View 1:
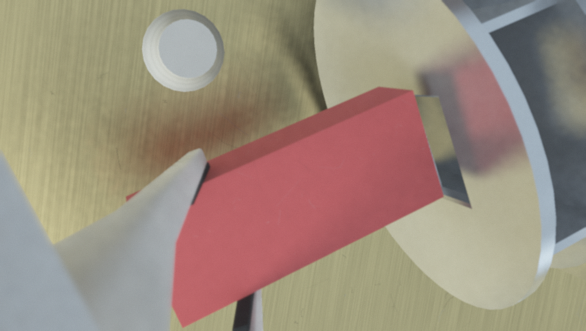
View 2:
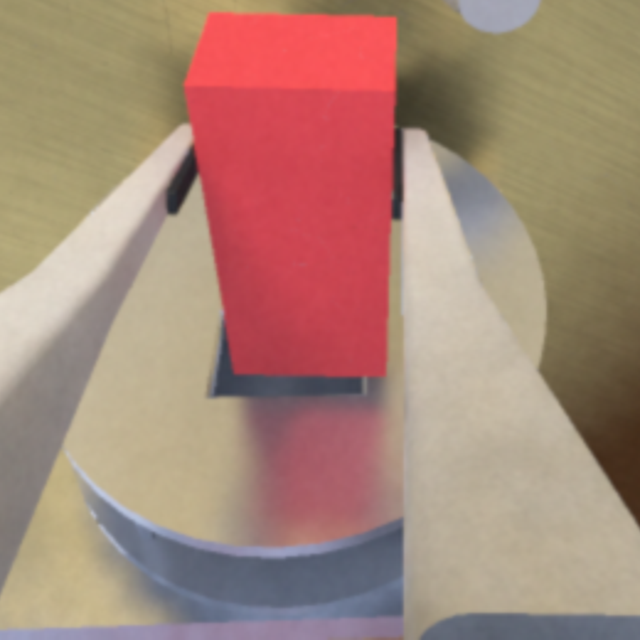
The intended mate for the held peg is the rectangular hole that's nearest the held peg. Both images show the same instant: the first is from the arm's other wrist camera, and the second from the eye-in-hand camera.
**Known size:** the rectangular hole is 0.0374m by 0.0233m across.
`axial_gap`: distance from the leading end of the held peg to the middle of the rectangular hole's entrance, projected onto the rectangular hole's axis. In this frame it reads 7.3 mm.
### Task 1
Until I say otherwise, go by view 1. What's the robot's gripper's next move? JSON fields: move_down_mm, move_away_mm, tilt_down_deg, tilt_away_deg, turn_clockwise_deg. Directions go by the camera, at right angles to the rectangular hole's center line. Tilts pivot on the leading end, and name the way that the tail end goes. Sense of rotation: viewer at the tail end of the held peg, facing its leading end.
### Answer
{"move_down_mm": 6.1, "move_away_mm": 2.4, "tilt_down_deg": 0, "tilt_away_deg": 0, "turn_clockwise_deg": -2}
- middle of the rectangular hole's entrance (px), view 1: (434, 149)
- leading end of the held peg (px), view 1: (410, 140)
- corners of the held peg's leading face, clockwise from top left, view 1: (378, 86), (413, 90), (443, 196), (408, 182)
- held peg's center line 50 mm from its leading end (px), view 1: (274, 203)
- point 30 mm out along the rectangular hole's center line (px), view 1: (357, 186)
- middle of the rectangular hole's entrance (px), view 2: (290, 350)
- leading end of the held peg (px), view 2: (314, 334)
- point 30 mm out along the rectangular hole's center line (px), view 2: (282, 277)
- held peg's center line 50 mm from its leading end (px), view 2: (306, 197)
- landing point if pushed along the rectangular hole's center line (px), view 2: (315, 351)
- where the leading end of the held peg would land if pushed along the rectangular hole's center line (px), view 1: (428, 131)
